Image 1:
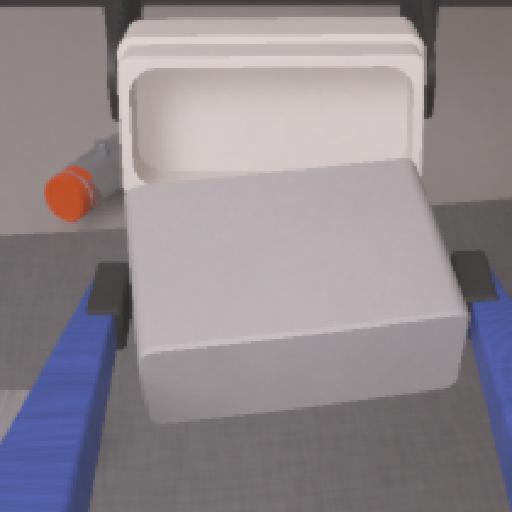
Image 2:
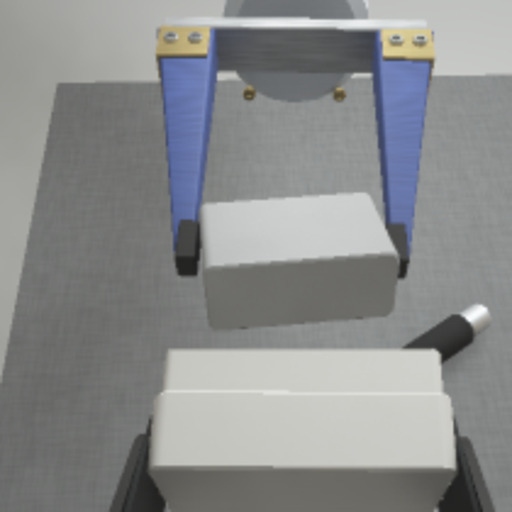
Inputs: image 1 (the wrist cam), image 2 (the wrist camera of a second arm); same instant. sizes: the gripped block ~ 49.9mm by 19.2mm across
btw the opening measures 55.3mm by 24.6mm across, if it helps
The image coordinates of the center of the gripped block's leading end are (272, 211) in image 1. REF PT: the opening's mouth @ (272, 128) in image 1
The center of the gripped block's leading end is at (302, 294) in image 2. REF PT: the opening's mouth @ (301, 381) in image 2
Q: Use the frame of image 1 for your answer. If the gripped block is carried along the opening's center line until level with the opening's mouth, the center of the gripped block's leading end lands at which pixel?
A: (272, 156)

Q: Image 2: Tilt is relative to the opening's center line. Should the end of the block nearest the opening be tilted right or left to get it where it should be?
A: left

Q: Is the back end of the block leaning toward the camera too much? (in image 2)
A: No

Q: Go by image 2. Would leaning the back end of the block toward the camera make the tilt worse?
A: No

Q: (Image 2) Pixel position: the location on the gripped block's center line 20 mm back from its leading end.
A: (292, 255)

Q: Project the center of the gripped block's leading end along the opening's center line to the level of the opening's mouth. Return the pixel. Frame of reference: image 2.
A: (301, 392)

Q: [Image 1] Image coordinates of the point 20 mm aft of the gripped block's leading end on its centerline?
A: (290, 296)

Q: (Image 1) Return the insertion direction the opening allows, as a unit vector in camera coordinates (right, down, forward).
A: [0.00, -0.26, 0.96]

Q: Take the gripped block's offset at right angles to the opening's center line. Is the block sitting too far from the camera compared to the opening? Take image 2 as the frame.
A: Yes

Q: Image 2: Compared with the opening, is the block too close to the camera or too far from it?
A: Too far

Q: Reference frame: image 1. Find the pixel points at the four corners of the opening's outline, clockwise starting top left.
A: (128, 68), (414, 66), (411, 185), (133, 188)

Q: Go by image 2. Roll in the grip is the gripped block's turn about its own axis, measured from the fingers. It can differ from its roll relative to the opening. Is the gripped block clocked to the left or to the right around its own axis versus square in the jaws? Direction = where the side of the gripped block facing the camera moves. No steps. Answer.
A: left

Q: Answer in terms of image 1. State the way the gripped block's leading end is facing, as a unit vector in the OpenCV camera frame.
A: [-0.14, -0.60, 0.79]

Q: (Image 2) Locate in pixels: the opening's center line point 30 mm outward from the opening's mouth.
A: (302, 275)

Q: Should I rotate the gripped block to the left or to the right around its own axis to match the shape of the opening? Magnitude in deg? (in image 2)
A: left, 1°

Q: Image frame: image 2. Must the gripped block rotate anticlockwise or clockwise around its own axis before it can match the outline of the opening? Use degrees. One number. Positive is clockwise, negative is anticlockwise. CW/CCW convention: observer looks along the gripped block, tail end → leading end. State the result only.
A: 1

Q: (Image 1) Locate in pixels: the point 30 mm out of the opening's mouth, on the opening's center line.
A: (272, 182)

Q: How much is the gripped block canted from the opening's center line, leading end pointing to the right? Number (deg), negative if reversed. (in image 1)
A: -8

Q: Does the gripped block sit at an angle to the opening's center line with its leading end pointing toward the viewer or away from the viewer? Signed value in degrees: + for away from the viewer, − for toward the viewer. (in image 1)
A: -22

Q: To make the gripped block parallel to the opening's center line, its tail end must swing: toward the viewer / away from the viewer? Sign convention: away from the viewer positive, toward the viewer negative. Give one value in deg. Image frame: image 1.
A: -22
